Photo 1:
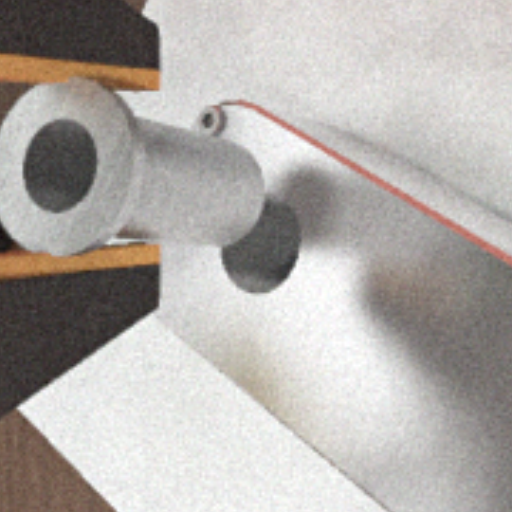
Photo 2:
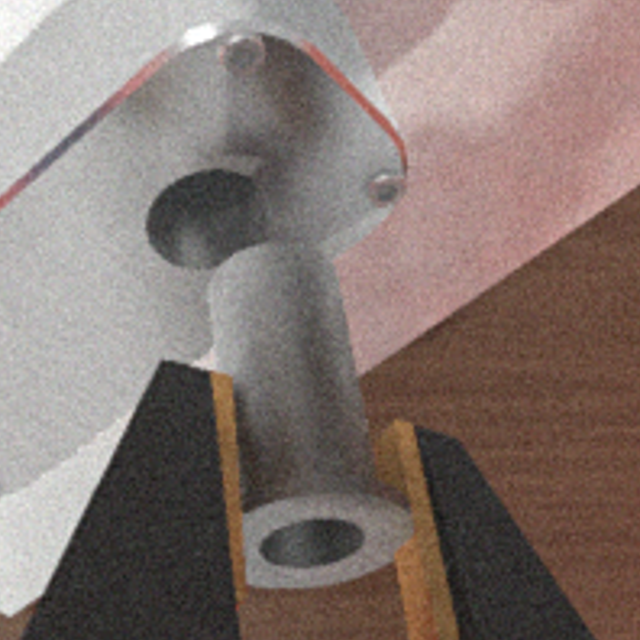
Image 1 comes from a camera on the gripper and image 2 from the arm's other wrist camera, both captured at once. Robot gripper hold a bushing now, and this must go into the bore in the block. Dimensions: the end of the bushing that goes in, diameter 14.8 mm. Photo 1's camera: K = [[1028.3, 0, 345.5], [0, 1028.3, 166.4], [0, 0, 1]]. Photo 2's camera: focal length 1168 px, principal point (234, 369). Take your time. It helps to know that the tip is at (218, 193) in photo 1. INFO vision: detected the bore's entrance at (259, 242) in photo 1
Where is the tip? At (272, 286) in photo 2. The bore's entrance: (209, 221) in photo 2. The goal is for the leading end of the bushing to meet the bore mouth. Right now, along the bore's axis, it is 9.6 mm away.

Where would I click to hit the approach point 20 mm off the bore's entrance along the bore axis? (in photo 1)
(162, 232)

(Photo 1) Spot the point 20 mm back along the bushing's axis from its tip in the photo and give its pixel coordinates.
(129, 177)

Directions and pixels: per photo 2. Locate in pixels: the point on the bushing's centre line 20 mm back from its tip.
(295, 436)

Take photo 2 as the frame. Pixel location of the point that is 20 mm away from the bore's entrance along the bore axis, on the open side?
(238, 343)

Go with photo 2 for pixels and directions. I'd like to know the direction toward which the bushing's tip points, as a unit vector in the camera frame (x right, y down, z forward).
[-0.10, -0.81, 0.57]

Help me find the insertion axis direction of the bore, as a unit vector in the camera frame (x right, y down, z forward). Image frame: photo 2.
[-0.17, -0.72, 0.67]

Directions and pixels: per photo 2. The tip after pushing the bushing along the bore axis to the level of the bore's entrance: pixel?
(257, 231)

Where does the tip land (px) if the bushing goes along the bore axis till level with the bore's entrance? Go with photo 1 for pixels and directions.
(261, 200)

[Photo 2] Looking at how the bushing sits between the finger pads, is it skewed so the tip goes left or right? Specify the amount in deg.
Left, 6.7 degrees

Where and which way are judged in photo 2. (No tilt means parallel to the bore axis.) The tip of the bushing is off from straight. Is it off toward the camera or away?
toward

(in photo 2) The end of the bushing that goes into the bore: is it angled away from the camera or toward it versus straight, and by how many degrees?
Toward the camera, 6.7°

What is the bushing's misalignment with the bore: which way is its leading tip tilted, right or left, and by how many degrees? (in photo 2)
Right, 5.4 degrees

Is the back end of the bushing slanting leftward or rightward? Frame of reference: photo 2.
It slants leftward.

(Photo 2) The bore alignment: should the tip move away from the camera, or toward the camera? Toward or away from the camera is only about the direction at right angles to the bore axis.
Toward

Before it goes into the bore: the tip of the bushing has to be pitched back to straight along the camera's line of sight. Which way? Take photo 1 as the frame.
Toward the lens

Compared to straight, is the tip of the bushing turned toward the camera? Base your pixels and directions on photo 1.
No
